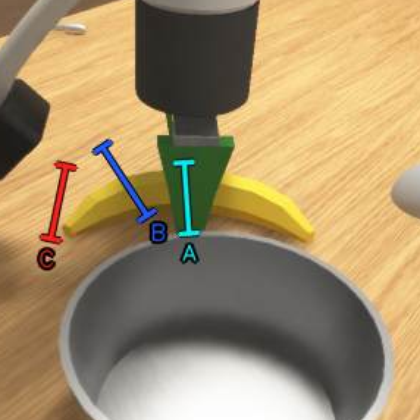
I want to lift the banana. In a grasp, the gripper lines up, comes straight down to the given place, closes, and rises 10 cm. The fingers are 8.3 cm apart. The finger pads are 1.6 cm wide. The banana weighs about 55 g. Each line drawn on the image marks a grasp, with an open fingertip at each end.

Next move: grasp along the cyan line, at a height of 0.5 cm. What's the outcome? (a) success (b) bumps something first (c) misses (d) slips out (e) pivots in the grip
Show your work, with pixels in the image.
Open fingertips: (184, 162) and (189, 233)
Way in: clear.
The fingers overlap it by 1.8 cm from their tips.
Width at the pads: 2.7 cm
Once gripped, the pads press on it head-on.
Weight: about 55 g
Center of mass: (188, 199), 0.9 cm horizontally from the middle of where it's gripped
The pads can hold that.
Answer: a
